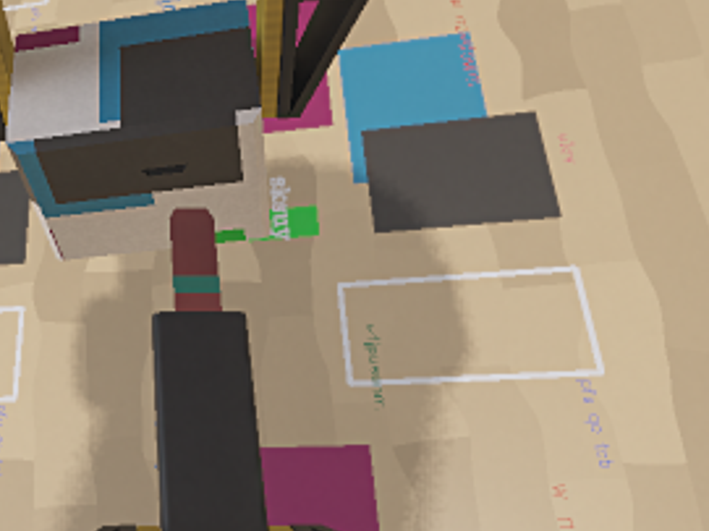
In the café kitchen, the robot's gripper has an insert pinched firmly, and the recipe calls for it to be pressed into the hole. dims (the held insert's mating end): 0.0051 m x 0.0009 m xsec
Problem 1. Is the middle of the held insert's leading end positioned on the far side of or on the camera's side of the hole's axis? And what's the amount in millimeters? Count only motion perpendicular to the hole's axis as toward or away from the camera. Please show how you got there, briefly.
Leading end at (190, 209), hole at (164, 170)
Gap along the axis ≈ 10.7 mm
Pushed straight in, it lands at (185, 139)
Its miss has a component of 29.4 px towards the camera
Scale that way ≈ 5.17 px/mm
Offset = 29.4 / 5.17 = 5.7 mm
So: camera's side, 5.7 mm
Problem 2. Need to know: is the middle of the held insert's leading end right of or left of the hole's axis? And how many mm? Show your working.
Leading end at (190, 209), hole at (164, 170)
Gap along the axis ≈ 10.7 mm
Pushed straight in, it lands at (185, 139)
Its miss has a component of 22.5 px right
Scale that way ≈ 8.05 px/mm
Offset = 22.5 / 8.05 = 2.8 mm
So: right, 2.8 mm
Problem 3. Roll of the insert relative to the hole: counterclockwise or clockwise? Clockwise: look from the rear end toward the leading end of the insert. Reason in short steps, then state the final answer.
Across its leading end, its midline runs from (175, 209) to (205, 209)
Matched to the hole, that would run from (175, 211) to (205, 207)
So it's rolled about 12° clockwise
So: clockwise
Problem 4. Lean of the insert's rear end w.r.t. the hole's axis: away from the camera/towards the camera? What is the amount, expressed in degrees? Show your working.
If it were straight, the insert would be seen about 53° from end-on
It's seen about 58° from end-on
Its rear end leans 58 - 53 = 5° away from the camera, so its leading end points towards the camera
So: away, 5°
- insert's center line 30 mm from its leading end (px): (209, 467)
